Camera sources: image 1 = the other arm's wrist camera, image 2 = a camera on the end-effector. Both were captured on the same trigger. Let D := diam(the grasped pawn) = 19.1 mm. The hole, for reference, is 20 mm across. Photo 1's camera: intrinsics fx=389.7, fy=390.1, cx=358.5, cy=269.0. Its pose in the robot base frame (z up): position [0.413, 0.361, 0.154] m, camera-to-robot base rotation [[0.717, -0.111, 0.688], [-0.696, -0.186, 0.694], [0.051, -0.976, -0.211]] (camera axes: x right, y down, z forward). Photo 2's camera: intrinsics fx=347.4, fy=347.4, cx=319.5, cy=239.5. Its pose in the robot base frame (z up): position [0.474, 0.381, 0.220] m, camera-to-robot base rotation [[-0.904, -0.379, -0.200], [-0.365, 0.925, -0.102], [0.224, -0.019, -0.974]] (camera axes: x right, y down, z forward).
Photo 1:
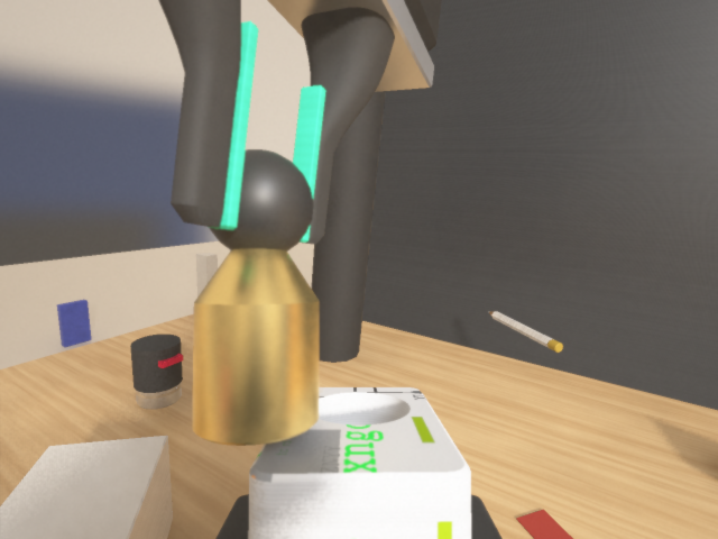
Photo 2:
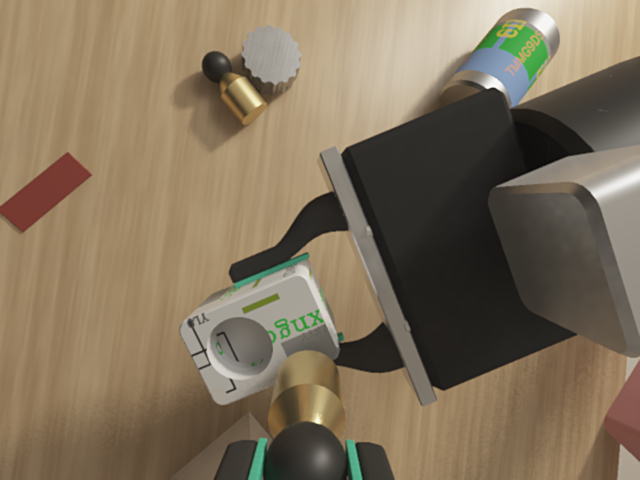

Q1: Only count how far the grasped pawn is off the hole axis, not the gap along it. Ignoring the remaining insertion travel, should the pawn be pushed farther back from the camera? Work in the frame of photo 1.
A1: Yes.
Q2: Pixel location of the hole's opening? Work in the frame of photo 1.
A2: (359, 406)
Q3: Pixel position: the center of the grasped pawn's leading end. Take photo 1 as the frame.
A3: (258, 421)
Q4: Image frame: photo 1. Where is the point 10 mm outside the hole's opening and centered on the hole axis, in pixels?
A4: (359, 355)
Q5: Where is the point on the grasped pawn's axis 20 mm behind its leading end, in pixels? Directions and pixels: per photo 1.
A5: (259, 294)
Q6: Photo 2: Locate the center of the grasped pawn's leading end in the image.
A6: (308, 379)
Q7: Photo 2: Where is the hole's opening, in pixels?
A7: (239, 348)
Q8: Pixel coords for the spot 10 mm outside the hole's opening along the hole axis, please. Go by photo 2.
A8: (232, 364)
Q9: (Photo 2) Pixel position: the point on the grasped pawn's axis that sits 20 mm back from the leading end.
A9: (306, 423)
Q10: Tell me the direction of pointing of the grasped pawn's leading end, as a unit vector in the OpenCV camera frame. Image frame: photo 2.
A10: [-0.02, -0.13, 0.99]
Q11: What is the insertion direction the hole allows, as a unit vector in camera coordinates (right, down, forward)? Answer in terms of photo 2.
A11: [-0.02, -0.13, 0.99]
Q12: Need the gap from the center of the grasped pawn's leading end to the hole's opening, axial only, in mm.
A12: 3
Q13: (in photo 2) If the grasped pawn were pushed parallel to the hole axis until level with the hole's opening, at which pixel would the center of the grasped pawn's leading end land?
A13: (308, 375)
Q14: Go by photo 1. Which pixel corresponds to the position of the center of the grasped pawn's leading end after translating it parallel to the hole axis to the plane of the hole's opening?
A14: (257, 438)
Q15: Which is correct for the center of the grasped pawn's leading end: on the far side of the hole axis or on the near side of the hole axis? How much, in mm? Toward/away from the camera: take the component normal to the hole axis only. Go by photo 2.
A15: 4 mm to the far side
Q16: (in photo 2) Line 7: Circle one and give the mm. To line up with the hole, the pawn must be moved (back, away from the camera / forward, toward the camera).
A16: Forward, toward the camera, 4 mm
